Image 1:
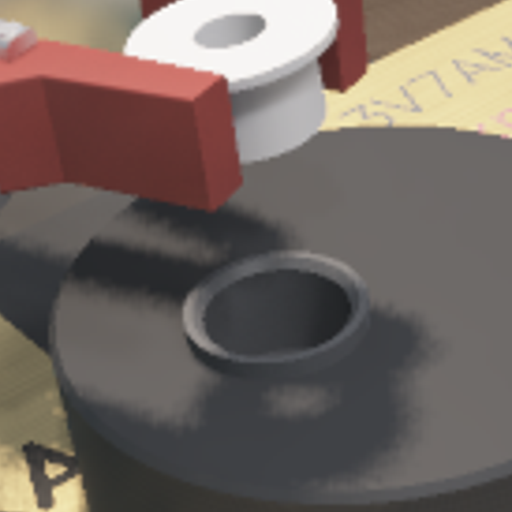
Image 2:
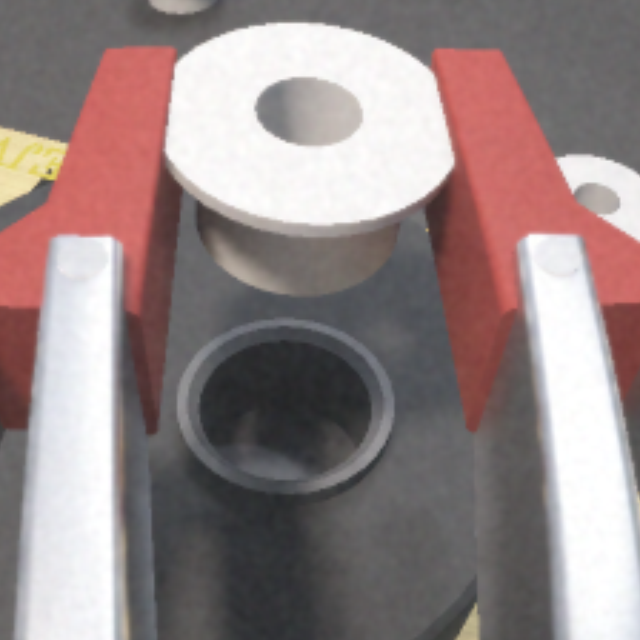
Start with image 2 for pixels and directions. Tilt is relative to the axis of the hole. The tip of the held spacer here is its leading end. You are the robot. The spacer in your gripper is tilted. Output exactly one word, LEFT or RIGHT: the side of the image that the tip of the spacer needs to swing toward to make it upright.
RIGHT
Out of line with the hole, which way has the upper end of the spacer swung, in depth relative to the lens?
Toward the lens
